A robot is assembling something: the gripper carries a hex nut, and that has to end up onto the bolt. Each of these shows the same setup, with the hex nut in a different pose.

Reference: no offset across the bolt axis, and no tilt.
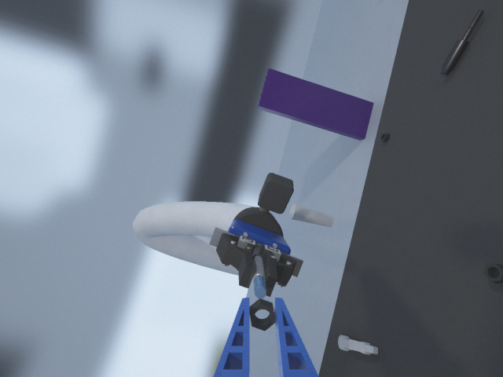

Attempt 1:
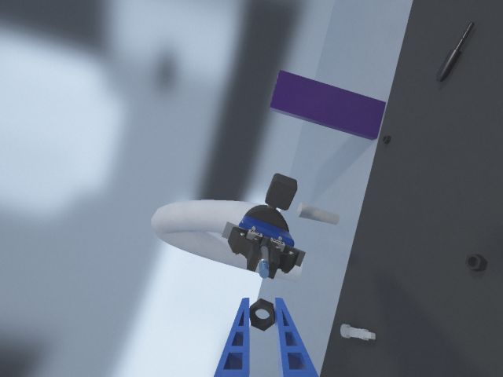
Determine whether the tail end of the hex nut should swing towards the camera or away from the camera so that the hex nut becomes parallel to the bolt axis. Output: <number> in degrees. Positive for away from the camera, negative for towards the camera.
0
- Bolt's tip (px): (264, 273)
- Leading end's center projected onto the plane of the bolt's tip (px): (263, 274)
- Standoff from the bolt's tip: 57 mm

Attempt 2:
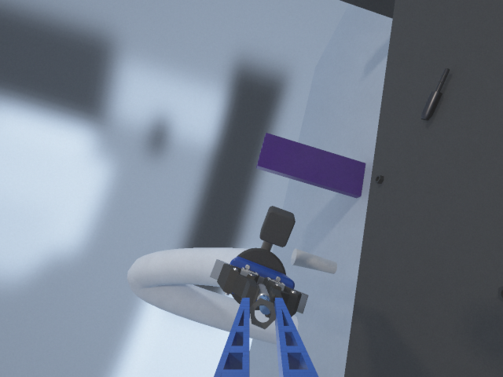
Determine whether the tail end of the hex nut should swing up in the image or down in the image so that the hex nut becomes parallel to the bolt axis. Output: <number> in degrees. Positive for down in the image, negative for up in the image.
+18
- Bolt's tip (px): (265, 308)
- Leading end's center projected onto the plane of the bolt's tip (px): (260, 306)
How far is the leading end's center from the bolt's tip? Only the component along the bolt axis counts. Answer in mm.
Hard to tell from nearly end-on: about 12 to 30 mm. A look from the side would help.

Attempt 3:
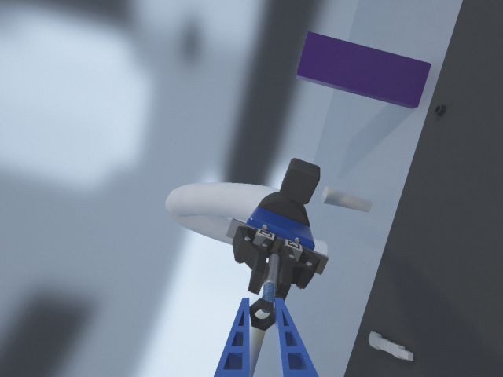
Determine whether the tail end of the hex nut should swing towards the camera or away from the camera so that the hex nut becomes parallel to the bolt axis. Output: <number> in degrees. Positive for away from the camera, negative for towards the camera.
+7
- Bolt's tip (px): (266, 307)
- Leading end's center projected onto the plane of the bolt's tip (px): (262, 306)
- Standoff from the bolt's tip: 4 mm

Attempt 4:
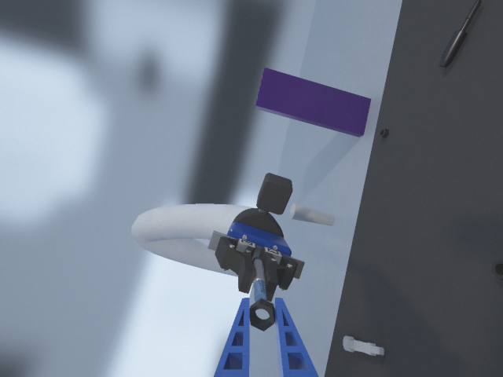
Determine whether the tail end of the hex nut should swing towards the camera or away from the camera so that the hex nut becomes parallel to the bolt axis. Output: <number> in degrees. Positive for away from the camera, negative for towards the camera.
+3
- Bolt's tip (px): (260, 299)
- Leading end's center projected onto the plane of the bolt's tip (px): (261, 297)
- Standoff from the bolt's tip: 18 mm
